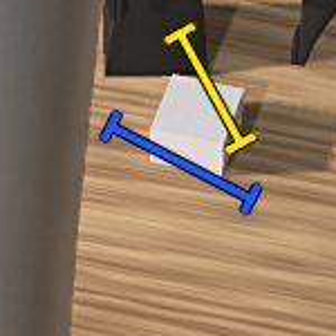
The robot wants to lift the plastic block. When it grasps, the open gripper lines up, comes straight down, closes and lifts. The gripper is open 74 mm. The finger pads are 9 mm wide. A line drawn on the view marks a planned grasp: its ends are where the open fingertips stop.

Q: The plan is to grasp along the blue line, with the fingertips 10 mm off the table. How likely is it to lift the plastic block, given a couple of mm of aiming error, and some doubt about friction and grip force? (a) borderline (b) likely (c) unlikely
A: c
